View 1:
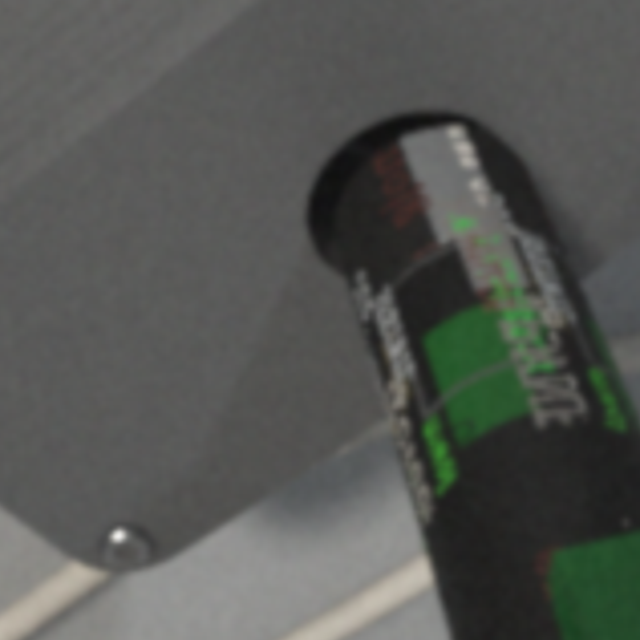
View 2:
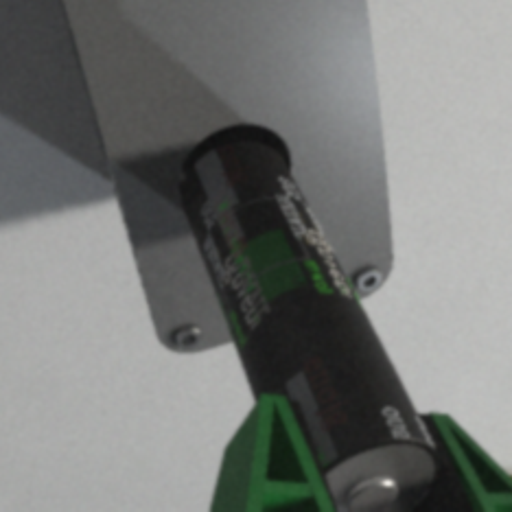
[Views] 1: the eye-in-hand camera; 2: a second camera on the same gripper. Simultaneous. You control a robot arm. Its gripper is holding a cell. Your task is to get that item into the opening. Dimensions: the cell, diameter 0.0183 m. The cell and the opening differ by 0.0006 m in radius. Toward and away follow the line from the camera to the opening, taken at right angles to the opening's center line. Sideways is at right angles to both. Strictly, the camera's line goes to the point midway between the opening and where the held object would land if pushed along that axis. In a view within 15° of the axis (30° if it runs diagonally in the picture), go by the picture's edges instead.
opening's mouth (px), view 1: (413, 202)
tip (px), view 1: (433, 211)
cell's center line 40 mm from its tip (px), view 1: (551, 533)
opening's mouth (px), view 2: (235, 174)
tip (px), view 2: (234, 187)
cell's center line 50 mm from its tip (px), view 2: (332, 405)
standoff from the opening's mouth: 1.7 mm
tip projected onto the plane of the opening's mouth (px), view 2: (231, 181)
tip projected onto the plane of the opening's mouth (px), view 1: (429, 200)
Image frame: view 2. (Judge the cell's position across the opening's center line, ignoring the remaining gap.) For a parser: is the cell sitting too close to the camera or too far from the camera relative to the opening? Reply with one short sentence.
It is too far from the camera.
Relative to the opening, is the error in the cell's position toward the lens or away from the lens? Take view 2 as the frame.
Away from the lens
